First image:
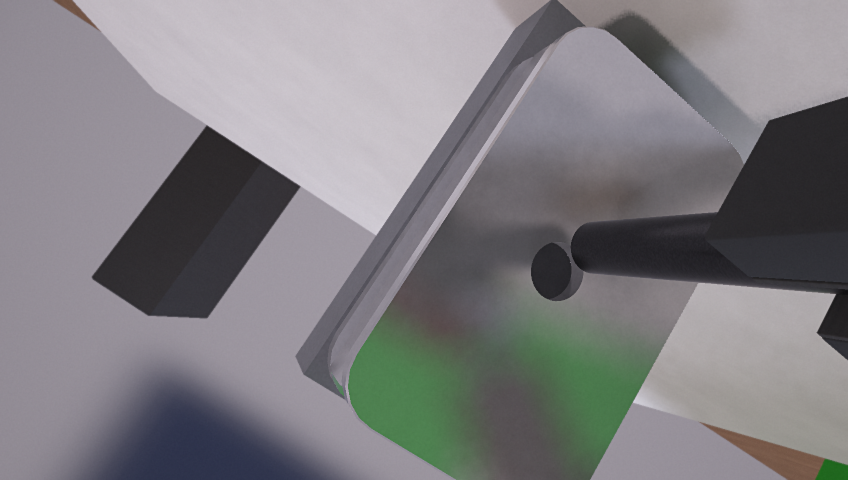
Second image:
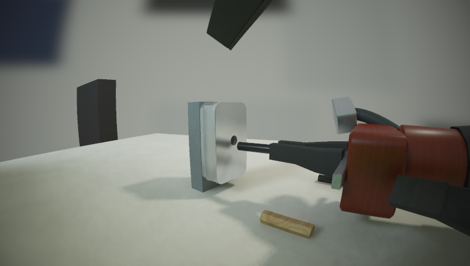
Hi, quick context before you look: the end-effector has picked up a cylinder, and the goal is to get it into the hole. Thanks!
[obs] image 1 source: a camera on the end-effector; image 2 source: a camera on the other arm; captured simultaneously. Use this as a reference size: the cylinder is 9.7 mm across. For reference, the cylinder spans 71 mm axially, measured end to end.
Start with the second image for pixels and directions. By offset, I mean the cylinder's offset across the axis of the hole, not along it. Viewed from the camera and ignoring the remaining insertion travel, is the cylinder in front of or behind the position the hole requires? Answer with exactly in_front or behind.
behind

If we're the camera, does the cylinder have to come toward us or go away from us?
toward us

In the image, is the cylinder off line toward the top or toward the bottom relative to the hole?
Toward the bottom

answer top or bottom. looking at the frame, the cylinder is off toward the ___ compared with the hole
bottom

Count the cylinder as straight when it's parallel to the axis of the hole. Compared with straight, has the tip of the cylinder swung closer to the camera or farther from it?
closer

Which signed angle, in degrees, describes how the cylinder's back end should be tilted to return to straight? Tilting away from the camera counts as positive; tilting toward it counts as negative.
-2°

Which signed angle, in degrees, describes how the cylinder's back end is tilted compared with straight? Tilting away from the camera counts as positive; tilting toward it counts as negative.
+2°
